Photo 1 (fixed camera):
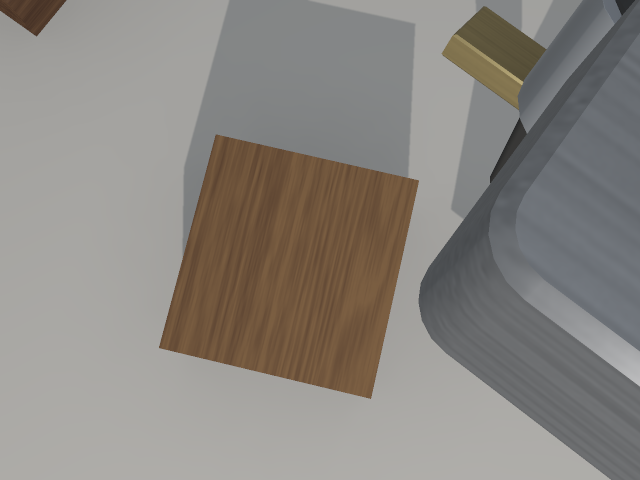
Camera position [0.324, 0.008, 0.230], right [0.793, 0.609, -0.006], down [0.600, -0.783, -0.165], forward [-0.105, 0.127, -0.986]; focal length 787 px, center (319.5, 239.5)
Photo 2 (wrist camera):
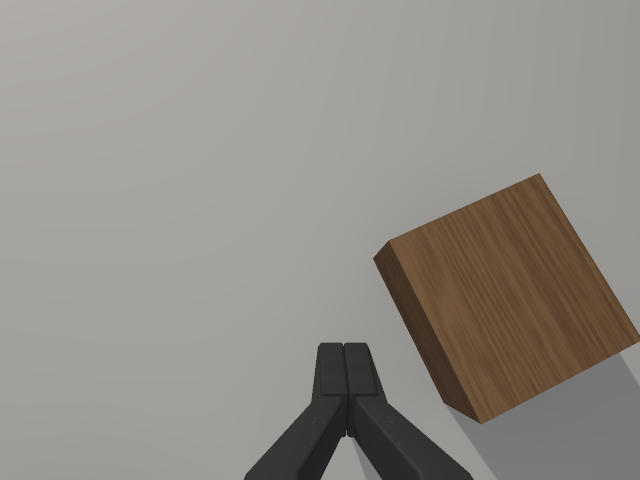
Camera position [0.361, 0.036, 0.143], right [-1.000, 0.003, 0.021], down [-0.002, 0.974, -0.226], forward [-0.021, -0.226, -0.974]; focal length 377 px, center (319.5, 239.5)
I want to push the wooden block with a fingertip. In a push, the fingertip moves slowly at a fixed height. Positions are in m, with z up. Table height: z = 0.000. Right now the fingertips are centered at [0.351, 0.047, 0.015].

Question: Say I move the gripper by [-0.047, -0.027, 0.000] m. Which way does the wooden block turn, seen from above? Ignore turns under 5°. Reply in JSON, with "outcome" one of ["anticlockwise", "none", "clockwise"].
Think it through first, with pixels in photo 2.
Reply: The push goes from [342, 362] to [476, 281].
In photo 2, it goes mostly right.
The center of mass is at [489, 293].
The push's line passes above the center of mass.
Pushing right, above the center of mass, turns it clockwise.
Answer: {"outcome": "clockwise"}
